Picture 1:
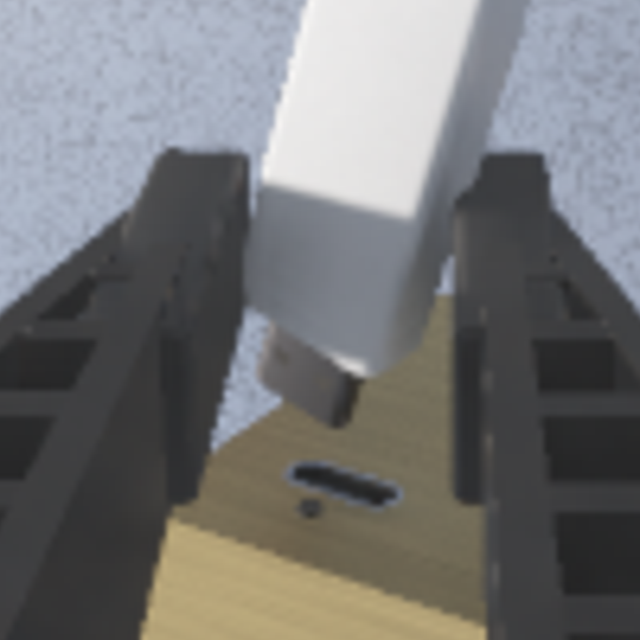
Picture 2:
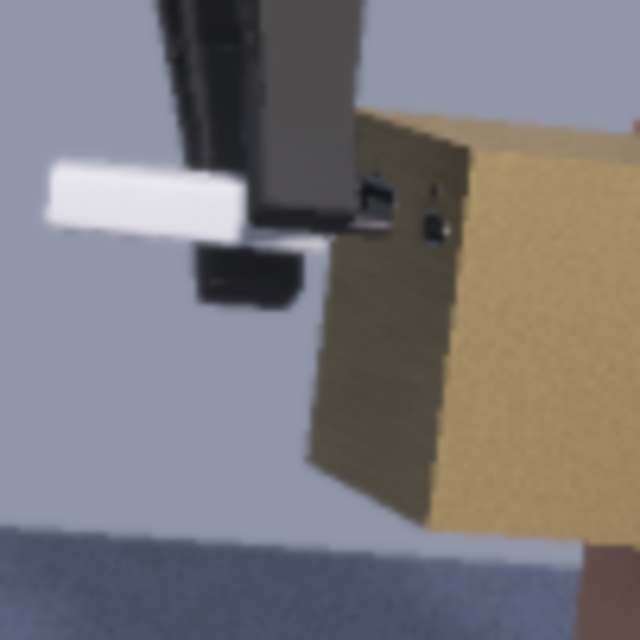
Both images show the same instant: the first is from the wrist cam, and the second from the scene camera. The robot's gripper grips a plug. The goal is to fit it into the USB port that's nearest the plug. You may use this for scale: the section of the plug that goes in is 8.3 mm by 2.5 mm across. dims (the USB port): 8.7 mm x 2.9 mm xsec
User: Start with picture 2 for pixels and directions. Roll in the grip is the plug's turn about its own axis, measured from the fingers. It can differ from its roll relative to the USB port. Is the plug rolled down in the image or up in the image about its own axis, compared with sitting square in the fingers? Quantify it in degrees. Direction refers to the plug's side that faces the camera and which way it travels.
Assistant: down, 32°
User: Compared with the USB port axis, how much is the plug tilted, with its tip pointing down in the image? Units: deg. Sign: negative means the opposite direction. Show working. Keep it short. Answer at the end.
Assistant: Tip at (391, 225)
30 mm back along its center line: (124, 200)
If it were straight, that would be at (132, 201)
The difference has a component of 0.9 px up in the image
At about 8.99 px/mm, that's 0.9 / 8.99 = 0.1 mm
Its tail end leans asin(0.1 / 30) = 0° that way
Answer: 0
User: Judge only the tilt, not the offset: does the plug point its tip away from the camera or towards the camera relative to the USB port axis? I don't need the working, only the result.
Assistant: towards
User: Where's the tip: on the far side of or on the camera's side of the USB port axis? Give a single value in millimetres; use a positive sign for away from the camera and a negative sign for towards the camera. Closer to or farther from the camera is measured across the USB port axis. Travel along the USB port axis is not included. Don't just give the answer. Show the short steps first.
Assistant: Picture 2: tip at (391, 225), USB port at (433, 228)
Picture 1: tip at (301, 400), USB port at (343, 484)
Let g be the gap along the axis, d the offset away from picture 2's camera, and s the offset downward in picture 2
s ≈ 0.0 mm
In picture 2 it looks 4.7 mm out along the axis: 0.95 g + 0.3 d = 4.7
In picture 1 it looks -2.9 mm across the axis (right is positive): 0.87 d + 0.49 s = -2.9
Solving: g = 6.0 mm, d = -3.3 mm
Answer: -3.3
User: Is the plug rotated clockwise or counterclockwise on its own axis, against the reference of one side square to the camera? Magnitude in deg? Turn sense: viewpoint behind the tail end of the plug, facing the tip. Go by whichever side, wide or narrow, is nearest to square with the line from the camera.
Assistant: Hard to tell from this view: probably between 29° clockwise and 11° counterclockwise. I'd look again from closer, or from another side.
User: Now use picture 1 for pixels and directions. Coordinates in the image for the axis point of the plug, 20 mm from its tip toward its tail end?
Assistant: (370, 165)
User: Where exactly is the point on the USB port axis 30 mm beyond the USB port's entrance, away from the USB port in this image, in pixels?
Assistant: (336, 91)
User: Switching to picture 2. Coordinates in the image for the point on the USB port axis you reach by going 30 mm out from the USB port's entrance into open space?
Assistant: (177, 205)
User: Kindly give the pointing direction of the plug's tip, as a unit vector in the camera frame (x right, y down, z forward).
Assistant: [0.99, 0.10, 0.03]
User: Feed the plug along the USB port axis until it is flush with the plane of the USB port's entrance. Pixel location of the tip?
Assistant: (441, 229)
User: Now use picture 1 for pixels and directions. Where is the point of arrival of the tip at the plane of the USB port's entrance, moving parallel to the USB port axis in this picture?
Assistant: (303, 473)
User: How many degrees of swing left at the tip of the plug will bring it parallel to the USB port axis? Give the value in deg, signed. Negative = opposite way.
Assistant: -15
